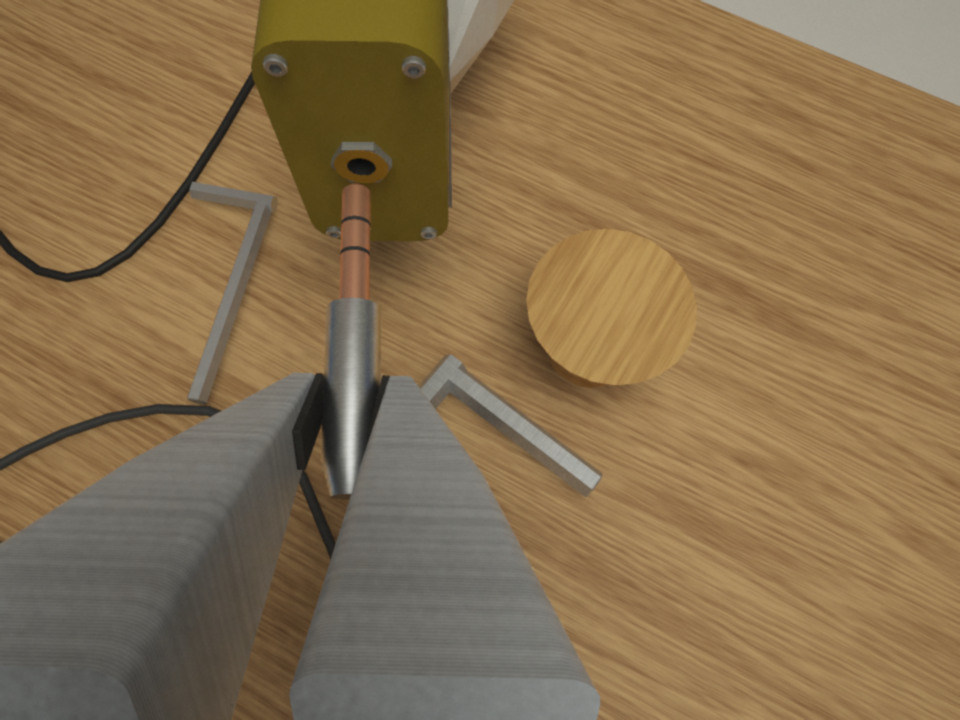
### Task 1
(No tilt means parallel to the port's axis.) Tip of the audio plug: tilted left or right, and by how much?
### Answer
Left by 2°
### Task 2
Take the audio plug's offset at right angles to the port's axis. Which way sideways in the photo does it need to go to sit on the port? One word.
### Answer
right
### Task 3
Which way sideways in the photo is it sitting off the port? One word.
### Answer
left
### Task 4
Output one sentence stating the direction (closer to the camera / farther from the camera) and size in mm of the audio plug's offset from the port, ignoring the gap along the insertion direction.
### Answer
The audio plug is 1.1 mm farther from the camera.
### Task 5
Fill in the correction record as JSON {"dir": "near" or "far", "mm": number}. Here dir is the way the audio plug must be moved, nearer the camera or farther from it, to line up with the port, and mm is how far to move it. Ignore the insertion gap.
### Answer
{"dir": "near", "mm": 1.1}
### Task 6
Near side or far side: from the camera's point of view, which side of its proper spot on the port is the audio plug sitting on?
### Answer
Far side
